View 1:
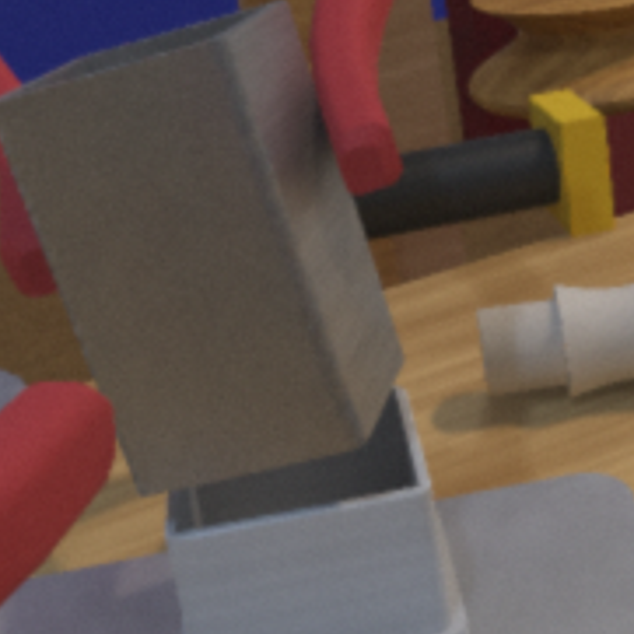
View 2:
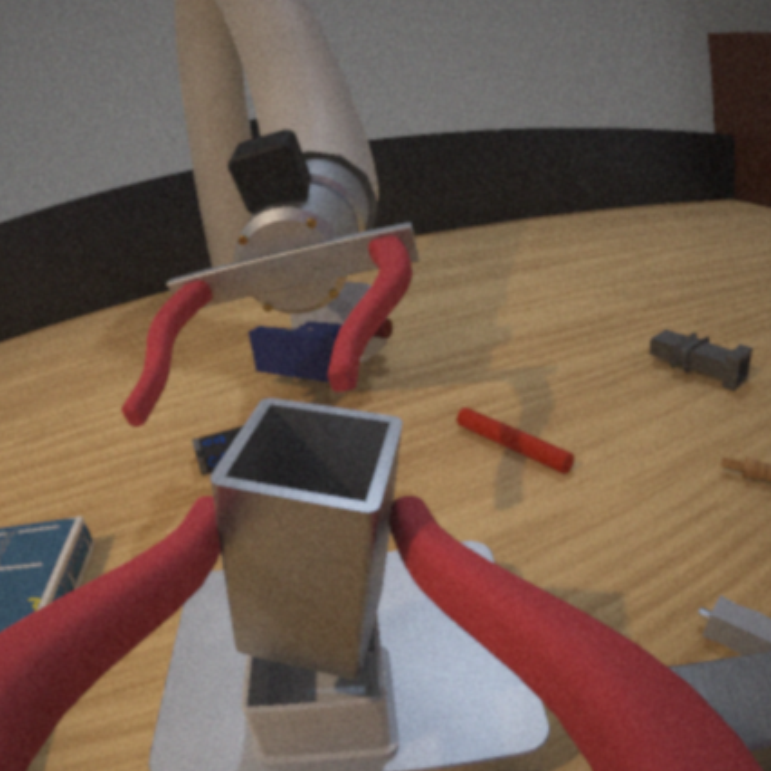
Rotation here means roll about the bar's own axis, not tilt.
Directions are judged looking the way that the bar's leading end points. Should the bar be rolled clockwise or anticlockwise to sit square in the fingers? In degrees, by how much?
Anticlockwise, 15.6°
